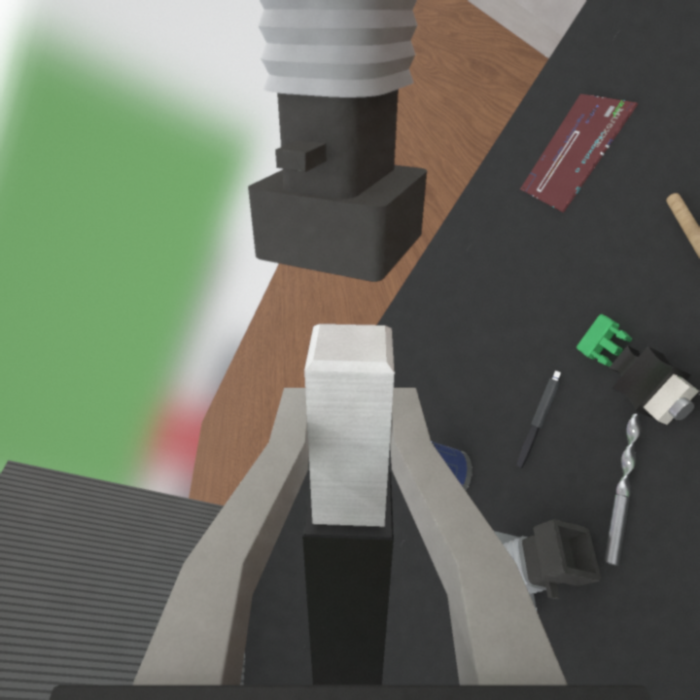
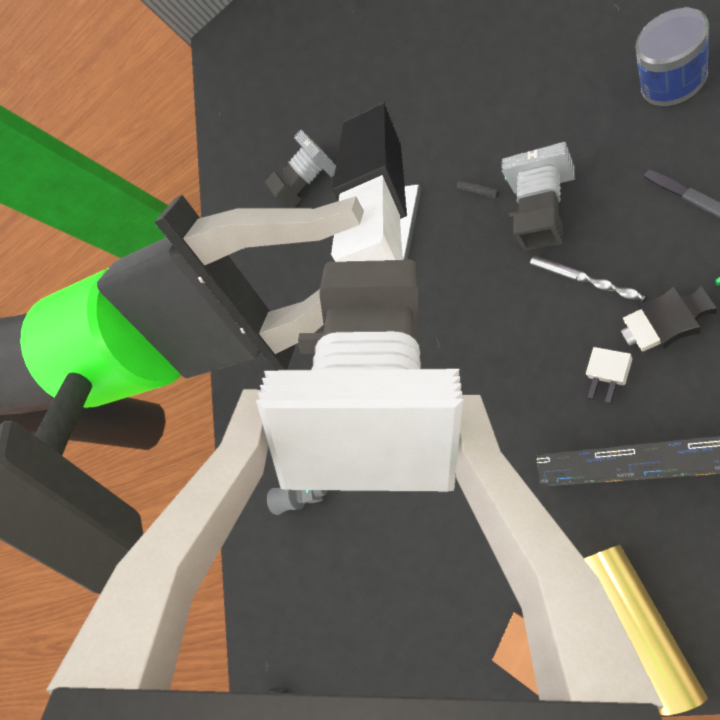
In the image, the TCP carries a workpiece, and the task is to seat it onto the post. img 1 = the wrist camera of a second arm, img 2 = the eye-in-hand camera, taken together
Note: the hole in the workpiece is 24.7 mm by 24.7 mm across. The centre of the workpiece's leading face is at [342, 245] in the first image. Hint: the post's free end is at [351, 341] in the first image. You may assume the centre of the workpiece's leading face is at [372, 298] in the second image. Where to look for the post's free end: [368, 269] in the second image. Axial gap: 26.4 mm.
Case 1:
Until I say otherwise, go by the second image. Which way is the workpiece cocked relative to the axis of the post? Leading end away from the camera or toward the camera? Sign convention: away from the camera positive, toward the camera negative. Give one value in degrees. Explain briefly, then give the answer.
If it were straight, the workpiece would be seen about 34° from end-on
It's seen about 35° from end-on
Its rear end leans 35 - 34 = 1° away from the camera, so its leading end points toward the camera
Answer: -1

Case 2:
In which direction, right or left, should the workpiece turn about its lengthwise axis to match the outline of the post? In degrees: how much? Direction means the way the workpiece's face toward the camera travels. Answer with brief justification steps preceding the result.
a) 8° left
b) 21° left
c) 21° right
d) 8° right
Across its leading end, its midline runs from [328, 299] to [416, 297]
Matched to the post, that would run from [333, 312] to [413, 284]
So it's rolled about 21° right
Answer: b

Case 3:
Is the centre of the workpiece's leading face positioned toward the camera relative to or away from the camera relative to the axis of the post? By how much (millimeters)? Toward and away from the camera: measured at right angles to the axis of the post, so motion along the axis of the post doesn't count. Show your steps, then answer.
The second image: leading end at [372, 298], post at [368, 269]
The first image: leading end at [342, 245], post at [351, 341]
Let g be the gap along the axis, d the offset away from the second image's camera, and s the offset to the right in the second image
s ≈ 1.7 mm
In the second image it looks 10.6 mm out along the axis: 0.52 g + 0.86 d - 0.01 s = 10.6
In the first image it looks 24.1 mm out along the axis: 0.85 g - 0.24 d + 0.46 s = 24.1
Solving: g = 26.4 mm, d = -3.6 mm
Answer: toward, 3.6 mm

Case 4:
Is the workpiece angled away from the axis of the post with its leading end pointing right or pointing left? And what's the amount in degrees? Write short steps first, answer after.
Leading end at [372, 298]
50 mm back along its center line: [365, 395]
If it were straight, that would be at [370, 393]
The difference has a component of 4.4 px left
At about 3.36 px/mm, that's 4.4 / 3.36 = 1.3 mm
Its rear end leans asin(1.3 / 50) = 1° that way, so its leading end points right
Answer: right, 1°

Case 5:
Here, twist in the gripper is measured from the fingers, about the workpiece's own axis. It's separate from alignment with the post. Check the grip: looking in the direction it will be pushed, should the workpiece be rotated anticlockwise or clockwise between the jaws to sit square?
It should be rotated clockwise between the jaws.

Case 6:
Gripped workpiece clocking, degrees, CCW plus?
+4°

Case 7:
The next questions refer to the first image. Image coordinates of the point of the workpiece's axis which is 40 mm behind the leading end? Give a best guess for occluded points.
[341, 61]

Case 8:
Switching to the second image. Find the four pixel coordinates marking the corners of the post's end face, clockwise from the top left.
[337, 259], [380, 242], [398, 279], [357, 294]

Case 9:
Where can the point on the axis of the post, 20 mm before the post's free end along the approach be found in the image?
[367, 296]

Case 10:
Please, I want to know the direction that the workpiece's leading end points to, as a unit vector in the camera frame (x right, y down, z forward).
[0.05, -0.67, 0.74]

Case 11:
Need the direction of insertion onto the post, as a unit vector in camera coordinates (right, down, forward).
[0.03, -0.66, 0.75]

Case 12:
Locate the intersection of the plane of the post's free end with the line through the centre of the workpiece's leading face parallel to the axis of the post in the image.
[372, 261]

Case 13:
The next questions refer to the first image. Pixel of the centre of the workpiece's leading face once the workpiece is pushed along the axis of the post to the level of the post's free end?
[342, 335]

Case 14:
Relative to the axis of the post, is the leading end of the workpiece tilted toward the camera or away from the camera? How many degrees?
away, 2°

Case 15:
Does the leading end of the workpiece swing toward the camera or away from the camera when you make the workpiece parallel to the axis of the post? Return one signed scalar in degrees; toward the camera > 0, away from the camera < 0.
2
